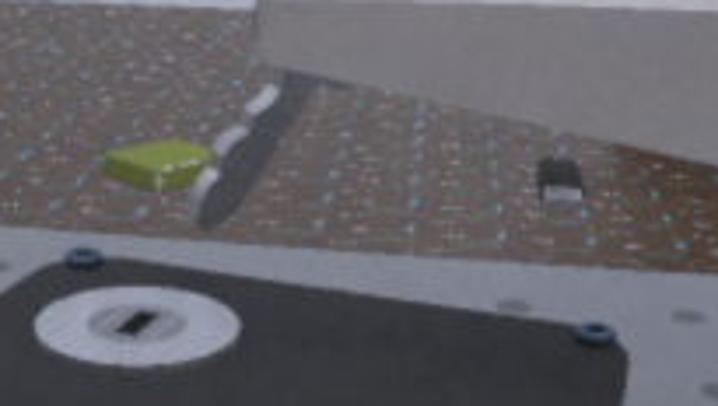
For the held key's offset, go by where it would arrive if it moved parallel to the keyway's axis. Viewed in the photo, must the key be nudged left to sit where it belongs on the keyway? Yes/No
Yes
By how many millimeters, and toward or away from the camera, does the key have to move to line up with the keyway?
4.2 mm away from the camera.
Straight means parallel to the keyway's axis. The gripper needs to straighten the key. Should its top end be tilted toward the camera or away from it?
toward
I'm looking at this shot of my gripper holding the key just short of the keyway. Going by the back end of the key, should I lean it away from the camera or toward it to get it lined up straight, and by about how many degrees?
Toward the camera, 7°
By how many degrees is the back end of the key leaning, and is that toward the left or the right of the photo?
32°, toward the right.
